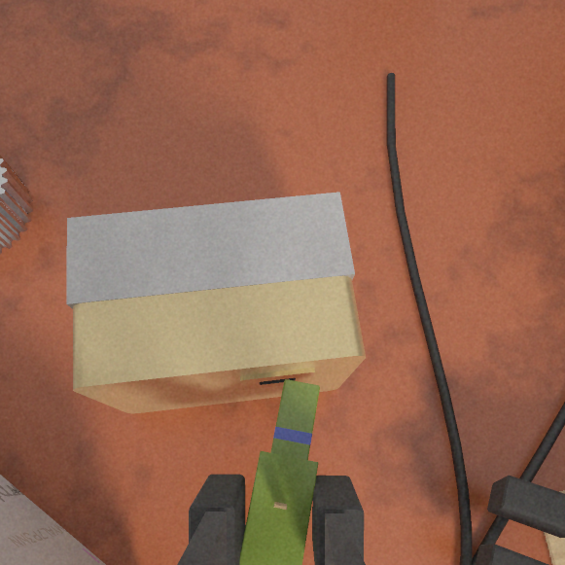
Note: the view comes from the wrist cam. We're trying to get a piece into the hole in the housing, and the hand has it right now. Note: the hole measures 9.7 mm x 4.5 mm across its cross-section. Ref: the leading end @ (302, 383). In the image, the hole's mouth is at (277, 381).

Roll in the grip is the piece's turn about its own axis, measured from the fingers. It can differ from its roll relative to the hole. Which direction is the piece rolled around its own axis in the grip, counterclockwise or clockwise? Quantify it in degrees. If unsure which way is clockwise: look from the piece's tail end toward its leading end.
clockwise, 1°
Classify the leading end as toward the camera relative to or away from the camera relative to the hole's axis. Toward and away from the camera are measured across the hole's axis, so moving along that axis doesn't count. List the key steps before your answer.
Leading end at (302, 383), hole at (277, 381)
Gap along the axis ≈ 2.7 mm
Pushed straight in, it lands at (300, 373)
Its miss has a component of 4.8 px toward the camera
Scale that way ≈ 0.7 px/mm
Offset = 4.8 / 0.7 = 6.9 mm
Answer: toward
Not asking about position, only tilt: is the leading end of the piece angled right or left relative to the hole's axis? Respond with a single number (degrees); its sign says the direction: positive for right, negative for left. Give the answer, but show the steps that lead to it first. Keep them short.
Leading end at (302, 383)
30 mm back along its center line: (280, 503)
If it were straight, that would be at (319, 505)
The difference has a component of 37.8 px left
At about 4.13 px/mm, that's 37.8 / 4.13 = 9.2 mm
Its tail end leans asin(9.2 / 30) = 18° that way, so its leading end points right
Answer: +18
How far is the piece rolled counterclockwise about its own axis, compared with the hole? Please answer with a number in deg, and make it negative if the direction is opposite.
+3
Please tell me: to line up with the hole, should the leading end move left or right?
left
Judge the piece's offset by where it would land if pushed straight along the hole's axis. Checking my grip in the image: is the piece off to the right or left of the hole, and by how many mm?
Right, 6.5 mm
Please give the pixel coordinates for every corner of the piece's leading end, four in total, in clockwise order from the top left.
(285, 379), (319, 385), (318, 388), (285, 381)
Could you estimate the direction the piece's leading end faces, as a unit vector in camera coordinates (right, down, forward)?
[0.19, -0.95, 0.26]
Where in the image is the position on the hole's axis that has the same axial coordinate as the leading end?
(278, 391)
